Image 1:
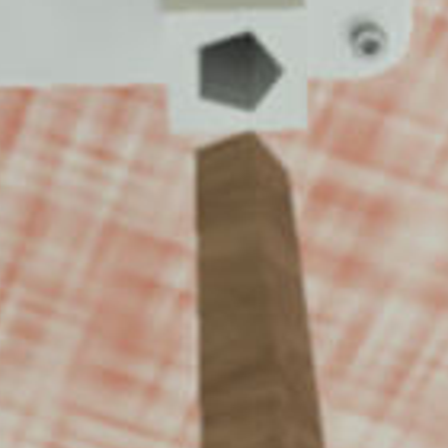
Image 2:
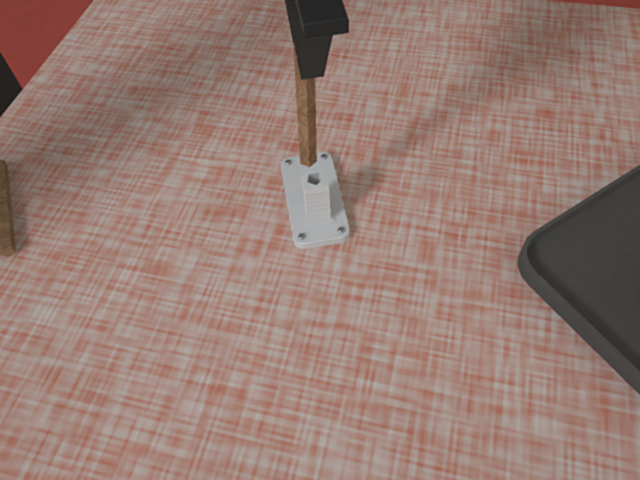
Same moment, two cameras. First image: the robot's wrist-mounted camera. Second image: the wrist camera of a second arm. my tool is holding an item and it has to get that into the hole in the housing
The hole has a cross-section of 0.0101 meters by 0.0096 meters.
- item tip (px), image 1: (237,172)
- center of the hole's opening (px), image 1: (236,72)
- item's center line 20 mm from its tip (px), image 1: (244,277)
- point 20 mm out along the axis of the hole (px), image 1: (234,164)
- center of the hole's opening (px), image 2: (314,178)
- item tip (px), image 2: (308,161)
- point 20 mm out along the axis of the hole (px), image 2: (312,155)
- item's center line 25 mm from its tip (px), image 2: (306,130)
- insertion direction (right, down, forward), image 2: [0.05, 0.57, 0.82]
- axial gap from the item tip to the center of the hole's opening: 16 mm
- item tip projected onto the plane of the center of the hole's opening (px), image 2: (309,179)
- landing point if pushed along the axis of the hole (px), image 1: (238,97)
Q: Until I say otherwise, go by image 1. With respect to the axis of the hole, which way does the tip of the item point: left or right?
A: left
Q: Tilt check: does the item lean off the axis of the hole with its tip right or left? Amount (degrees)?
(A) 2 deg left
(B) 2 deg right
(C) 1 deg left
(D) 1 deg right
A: A
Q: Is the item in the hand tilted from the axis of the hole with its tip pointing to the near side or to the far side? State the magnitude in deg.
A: 2 deg to the far side
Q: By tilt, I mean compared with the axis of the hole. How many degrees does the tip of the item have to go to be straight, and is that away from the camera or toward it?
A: 2°, toward the camera
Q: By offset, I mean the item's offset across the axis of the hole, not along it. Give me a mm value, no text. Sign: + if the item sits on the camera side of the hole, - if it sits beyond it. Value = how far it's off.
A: -3
